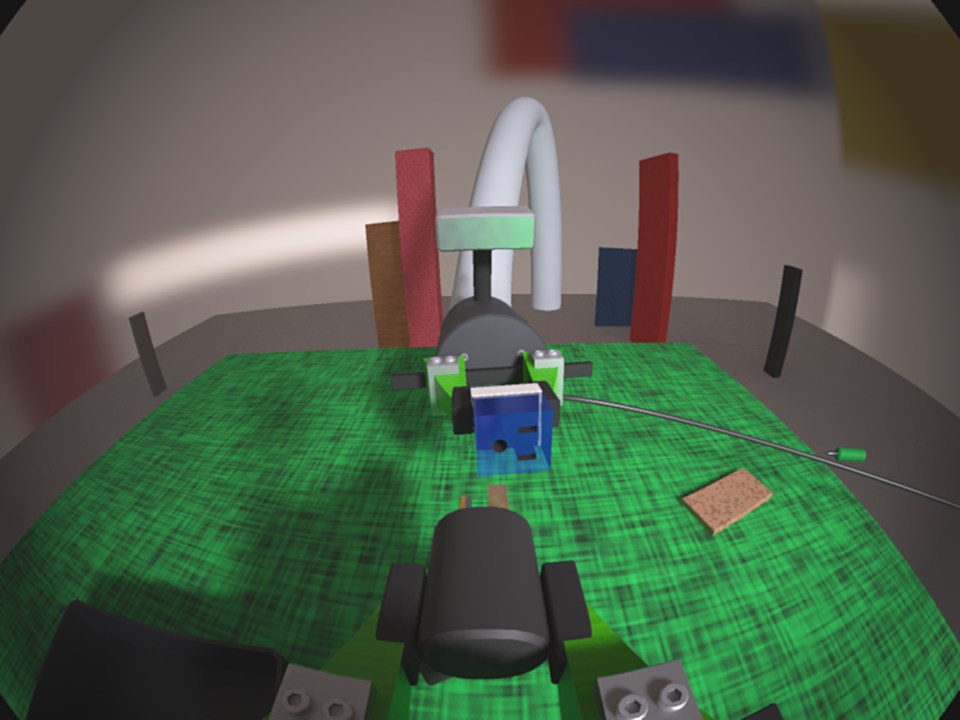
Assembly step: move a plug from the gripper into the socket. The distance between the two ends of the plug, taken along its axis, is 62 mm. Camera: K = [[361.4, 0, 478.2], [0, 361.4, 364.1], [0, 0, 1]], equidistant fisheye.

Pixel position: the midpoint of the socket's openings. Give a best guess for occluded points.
(514, 445)
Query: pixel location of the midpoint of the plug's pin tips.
(482, 499)
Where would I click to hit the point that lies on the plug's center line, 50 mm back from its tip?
(483, 620)
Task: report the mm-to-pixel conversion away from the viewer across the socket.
2.1
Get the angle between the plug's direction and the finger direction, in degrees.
0 degrees
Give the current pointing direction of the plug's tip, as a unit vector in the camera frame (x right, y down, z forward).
[0.00, -0.31, 0.95]
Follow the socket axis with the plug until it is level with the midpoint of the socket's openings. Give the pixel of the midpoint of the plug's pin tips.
(478, 466)
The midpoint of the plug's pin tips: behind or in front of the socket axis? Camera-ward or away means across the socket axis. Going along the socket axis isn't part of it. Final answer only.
behind
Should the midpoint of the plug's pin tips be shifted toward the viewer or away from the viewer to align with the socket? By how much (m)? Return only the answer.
toward, 0.0066 m
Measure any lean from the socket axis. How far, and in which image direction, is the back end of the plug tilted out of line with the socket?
4° to the left
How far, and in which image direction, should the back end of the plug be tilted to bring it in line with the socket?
4° to the right
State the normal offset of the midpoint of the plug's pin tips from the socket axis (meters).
0.0171 m
